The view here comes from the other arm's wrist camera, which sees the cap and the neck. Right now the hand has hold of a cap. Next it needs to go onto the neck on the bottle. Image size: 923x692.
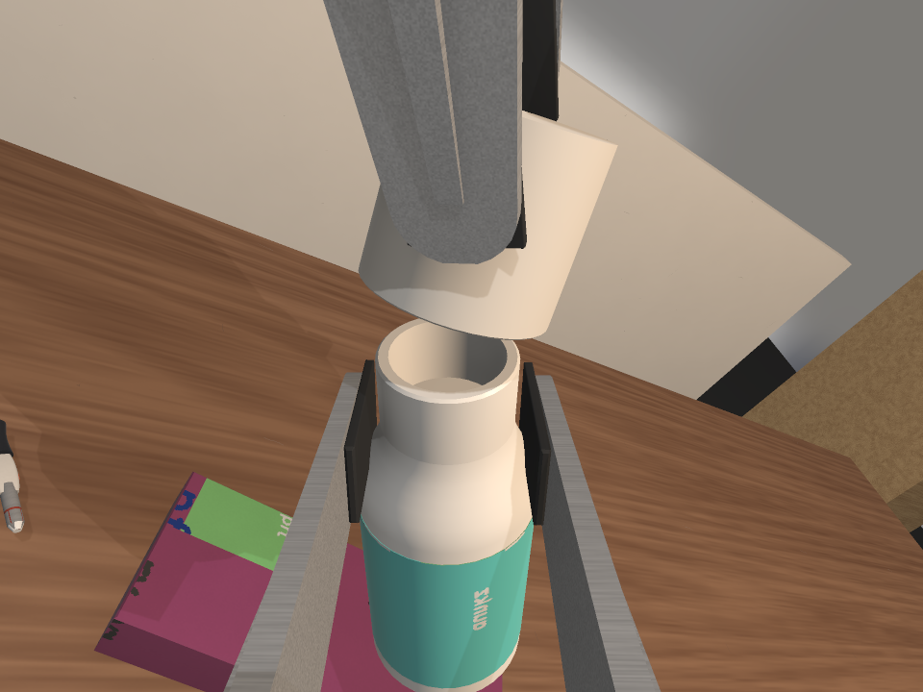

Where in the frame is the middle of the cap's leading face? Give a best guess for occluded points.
(454, 295)
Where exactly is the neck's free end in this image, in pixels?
(447, 353)
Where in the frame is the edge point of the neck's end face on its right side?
(517, 354)
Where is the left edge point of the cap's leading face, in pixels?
(358, 268)
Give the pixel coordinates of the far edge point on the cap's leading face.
(448, 266)
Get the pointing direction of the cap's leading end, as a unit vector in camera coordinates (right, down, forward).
[-0.29, 0.88, 0.37]
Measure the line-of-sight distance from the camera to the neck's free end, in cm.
10.3 cm
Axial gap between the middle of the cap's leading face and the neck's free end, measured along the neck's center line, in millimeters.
11.9 mm
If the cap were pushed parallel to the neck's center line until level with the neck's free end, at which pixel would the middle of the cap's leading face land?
(453, 361)
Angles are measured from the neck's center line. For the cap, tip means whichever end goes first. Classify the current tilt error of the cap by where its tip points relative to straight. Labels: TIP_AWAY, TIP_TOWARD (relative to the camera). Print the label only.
TIP_TOWARD
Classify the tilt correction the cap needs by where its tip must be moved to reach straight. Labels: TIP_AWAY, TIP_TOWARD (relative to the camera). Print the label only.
TIP_AWAY
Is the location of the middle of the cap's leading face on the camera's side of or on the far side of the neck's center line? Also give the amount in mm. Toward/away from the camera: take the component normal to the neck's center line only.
camera's side, 2.1 mm
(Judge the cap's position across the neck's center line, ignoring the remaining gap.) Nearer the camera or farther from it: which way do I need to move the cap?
Farther from it.
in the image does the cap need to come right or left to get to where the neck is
left
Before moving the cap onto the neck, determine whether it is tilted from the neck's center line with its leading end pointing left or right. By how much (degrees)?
left, 16.4 deg
